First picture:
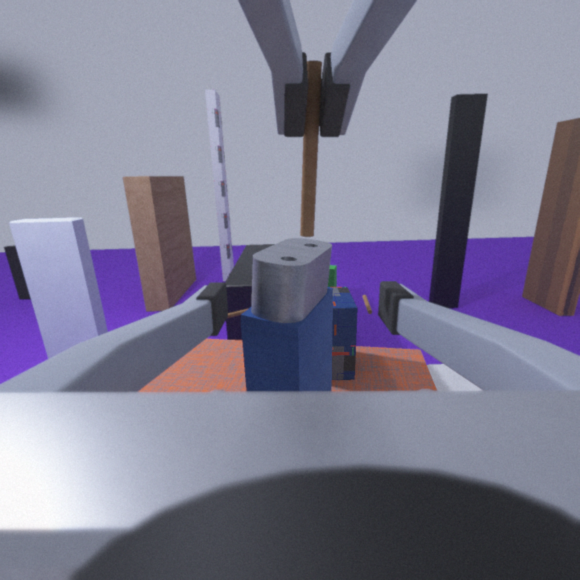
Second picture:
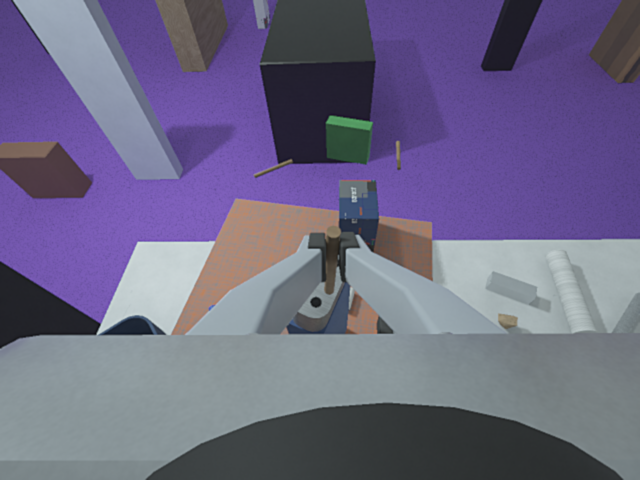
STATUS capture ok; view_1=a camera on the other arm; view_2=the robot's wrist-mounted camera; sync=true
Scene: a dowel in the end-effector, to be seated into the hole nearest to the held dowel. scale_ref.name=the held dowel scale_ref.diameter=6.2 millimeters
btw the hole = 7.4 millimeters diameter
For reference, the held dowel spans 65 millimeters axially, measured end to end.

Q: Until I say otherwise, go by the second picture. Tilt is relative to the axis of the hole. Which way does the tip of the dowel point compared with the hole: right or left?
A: Right

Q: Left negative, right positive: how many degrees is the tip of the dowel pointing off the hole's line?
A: 2°

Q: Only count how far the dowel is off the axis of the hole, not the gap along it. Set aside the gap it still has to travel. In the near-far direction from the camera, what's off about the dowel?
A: It's too far from the camera.

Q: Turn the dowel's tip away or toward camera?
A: toward

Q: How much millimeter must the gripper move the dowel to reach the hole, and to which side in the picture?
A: 7 mm to the left

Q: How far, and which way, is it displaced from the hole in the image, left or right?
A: 7 mm right

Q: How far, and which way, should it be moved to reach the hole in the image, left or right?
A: 7 mm left
